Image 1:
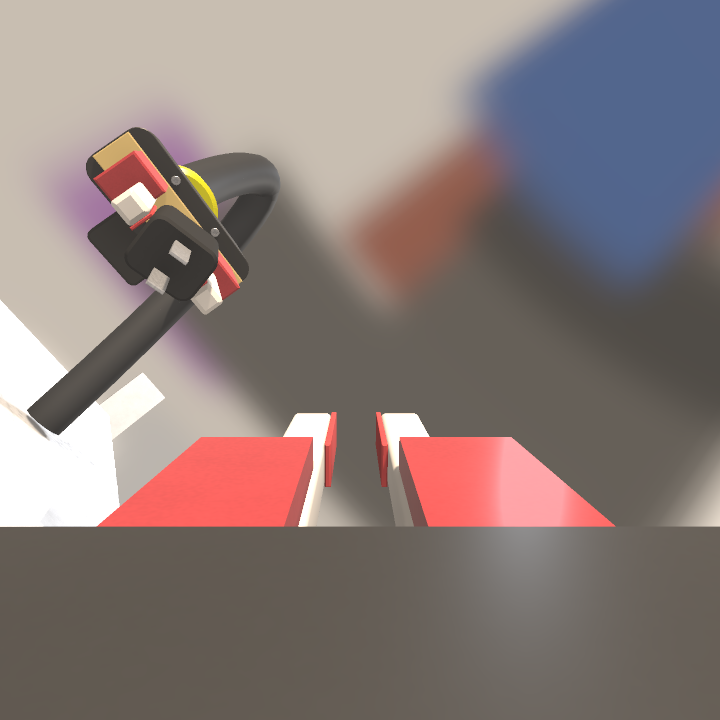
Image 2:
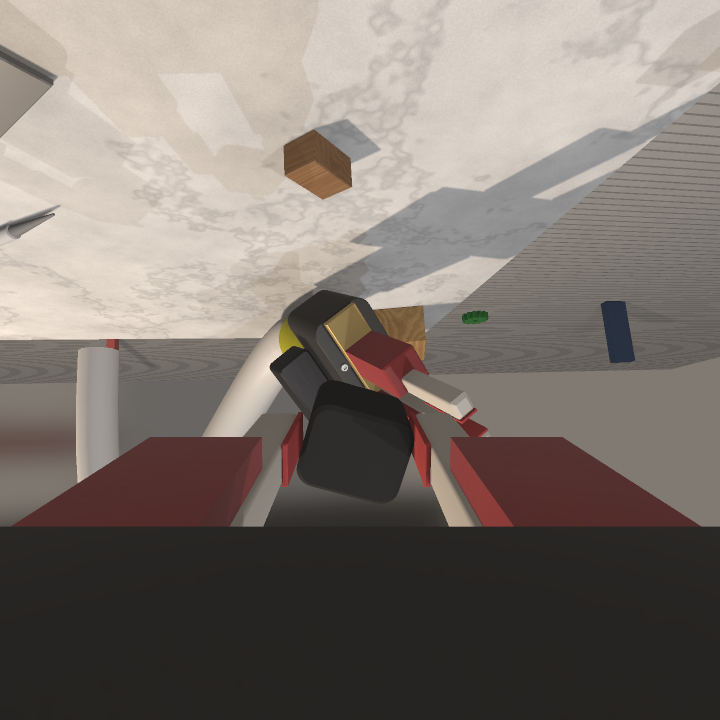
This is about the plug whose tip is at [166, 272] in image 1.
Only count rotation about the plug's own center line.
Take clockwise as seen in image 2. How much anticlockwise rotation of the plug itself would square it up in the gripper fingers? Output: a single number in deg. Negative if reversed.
+16

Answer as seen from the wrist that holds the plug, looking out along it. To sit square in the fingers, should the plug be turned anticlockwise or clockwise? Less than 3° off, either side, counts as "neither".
Anticlockwise

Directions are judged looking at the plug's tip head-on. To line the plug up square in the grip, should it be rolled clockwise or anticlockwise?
Clockwise

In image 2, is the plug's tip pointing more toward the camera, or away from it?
Away
